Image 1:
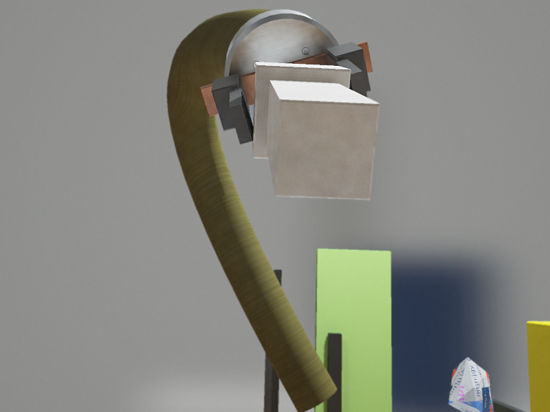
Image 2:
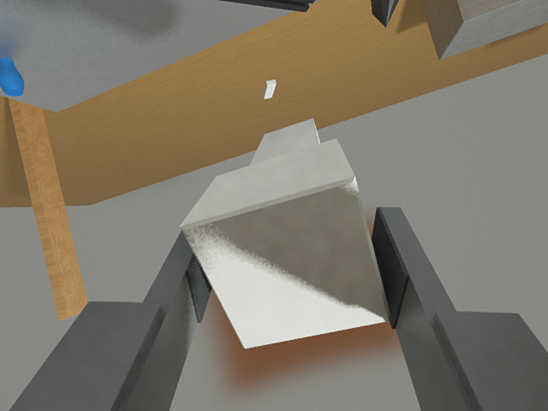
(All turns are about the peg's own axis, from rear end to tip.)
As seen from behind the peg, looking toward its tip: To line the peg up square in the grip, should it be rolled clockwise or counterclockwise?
Clockwise
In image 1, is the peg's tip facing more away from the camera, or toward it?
Toward
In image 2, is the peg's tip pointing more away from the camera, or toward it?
Away
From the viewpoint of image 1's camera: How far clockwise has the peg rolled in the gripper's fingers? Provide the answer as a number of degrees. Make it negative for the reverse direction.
18
